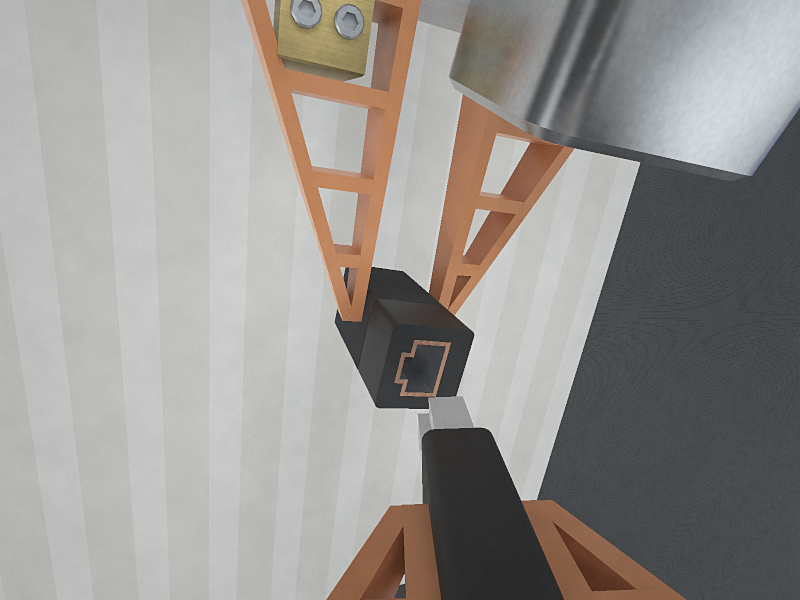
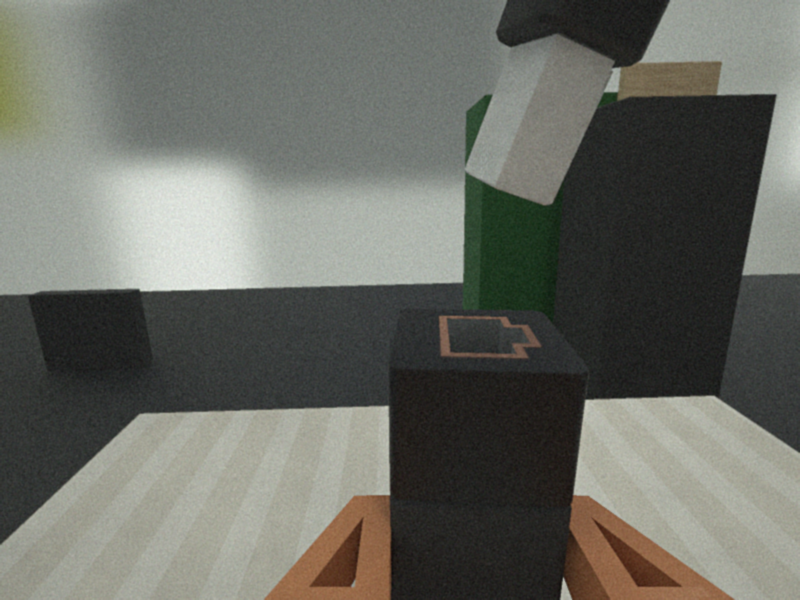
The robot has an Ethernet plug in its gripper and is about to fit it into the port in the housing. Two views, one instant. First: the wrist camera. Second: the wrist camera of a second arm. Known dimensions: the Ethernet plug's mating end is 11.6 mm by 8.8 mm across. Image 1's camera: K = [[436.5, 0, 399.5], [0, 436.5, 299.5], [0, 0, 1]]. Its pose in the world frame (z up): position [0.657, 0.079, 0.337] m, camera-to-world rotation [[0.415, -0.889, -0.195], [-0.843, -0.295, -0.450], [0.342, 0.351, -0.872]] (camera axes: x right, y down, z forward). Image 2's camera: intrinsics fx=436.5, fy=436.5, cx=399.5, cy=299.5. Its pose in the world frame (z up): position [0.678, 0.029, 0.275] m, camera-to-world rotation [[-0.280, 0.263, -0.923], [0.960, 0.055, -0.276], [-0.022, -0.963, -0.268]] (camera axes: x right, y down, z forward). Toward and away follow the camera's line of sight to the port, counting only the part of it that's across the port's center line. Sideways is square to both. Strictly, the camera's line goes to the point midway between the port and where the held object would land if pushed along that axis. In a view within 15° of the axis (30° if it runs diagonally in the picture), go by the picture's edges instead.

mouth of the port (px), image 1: (425, 369)
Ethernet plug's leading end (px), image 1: (445, 423)
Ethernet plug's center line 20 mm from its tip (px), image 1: (461, 489)
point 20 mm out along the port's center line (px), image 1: (464, 419)
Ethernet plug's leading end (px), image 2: (502, 187)
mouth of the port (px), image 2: (477, 334)
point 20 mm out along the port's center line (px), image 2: (486, 167)
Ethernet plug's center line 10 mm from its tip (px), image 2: (538, 99)
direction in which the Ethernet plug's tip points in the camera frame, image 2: [-0.32, 0.88, 0.35]
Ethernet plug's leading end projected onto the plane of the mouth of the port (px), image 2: (493, 328)
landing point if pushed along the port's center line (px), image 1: (413, 378)
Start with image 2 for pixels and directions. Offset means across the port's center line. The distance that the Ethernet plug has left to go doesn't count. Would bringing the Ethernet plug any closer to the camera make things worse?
No
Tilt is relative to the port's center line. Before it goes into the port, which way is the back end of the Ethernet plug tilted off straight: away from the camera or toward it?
The back end is tilted 2° toward the camera.
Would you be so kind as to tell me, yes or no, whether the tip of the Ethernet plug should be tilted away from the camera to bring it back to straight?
No
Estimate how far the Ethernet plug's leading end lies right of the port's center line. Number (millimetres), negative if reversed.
+2.0
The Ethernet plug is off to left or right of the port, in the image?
Right
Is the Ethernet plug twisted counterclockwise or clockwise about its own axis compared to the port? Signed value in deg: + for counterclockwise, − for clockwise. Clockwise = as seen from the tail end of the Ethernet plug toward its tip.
+14
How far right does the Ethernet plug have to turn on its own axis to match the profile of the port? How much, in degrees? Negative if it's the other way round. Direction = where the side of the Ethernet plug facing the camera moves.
-14
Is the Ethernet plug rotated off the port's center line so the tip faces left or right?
left
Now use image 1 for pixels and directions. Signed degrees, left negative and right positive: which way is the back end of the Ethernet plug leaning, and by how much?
-10°
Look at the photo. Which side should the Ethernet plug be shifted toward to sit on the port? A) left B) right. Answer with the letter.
B
